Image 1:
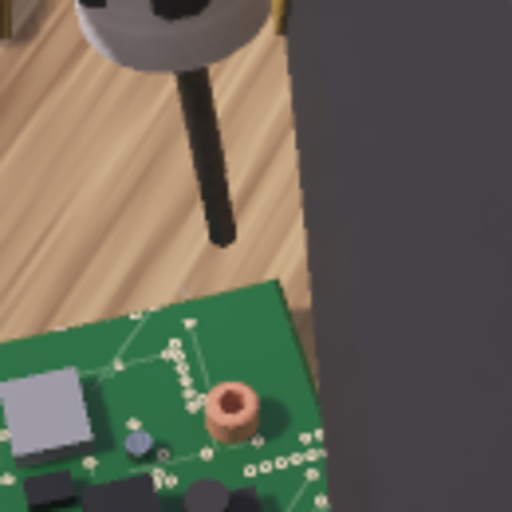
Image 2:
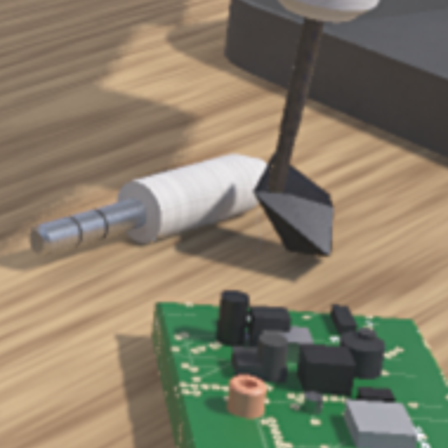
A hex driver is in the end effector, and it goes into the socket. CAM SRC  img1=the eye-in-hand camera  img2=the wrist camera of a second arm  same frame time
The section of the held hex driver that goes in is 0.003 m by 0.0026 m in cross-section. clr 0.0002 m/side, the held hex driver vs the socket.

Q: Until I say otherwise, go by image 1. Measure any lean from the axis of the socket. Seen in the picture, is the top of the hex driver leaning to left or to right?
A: left
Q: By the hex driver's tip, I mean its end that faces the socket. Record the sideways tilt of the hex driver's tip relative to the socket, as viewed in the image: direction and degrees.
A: Right, 6°
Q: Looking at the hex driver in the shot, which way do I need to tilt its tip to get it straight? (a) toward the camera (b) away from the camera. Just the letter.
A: b
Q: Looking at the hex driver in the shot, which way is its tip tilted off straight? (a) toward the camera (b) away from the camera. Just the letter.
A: a
